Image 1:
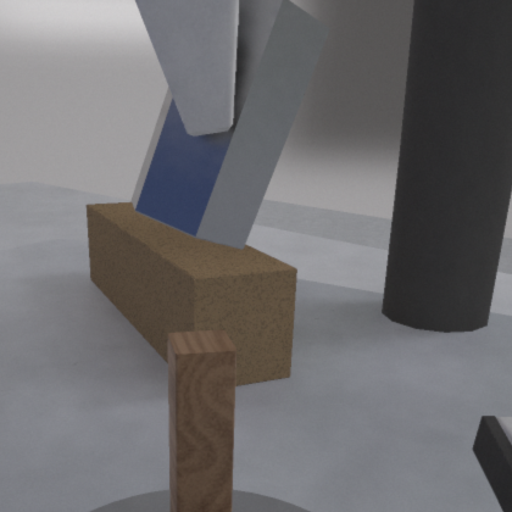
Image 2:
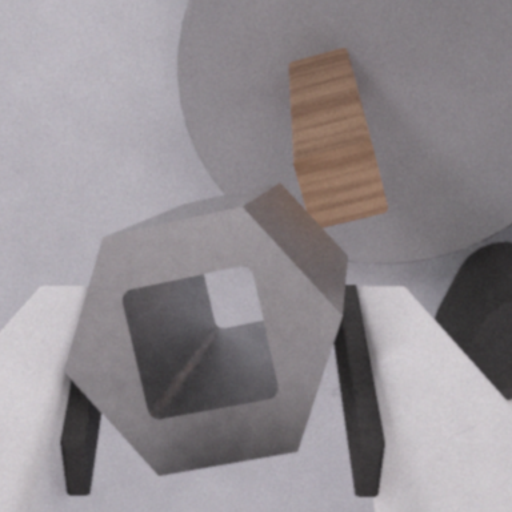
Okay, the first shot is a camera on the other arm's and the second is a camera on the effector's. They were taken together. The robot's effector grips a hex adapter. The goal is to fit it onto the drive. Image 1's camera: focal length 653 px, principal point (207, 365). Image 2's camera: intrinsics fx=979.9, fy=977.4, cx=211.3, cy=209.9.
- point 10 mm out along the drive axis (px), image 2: (345, 212)
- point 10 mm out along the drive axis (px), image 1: (201, 295)
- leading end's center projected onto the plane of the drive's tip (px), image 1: (185, 319)

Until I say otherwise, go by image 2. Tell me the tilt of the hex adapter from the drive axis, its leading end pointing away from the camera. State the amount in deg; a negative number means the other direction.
20

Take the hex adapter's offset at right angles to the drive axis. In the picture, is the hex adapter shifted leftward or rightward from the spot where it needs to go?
It's shifted leftward.
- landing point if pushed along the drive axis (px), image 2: (253, 213)
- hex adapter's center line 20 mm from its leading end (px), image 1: (218, 133)
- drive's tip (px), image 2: (341, 186)
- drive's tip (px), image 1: (201, 341)
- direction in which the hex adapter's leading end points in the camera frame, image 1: [-0.35, 0.88, 0.30]
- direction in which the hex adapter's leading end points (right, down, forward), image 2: [0.15, -0.08, 0.99]
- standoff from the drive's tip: 0.022 m
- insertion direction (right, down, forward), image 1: [-0.01, 0.92, 0.39]
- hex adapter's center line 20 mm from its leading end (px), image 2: (233, 299)
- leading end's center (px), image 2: (251, 276)
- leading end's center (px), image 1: (185, 225)

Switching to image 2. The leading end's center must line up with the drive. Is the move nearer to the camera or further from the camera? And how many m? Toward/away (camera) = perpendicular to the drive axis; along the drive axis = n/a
0.004 m nearer

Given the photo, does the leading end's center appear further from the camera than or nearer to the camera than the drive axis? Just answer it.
further

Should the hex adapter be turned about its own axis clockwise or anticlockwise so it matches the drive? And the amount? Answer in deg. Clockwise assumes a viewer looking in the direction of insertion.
2° anticlockwise

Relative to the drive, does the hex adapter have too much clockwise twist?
Yes.
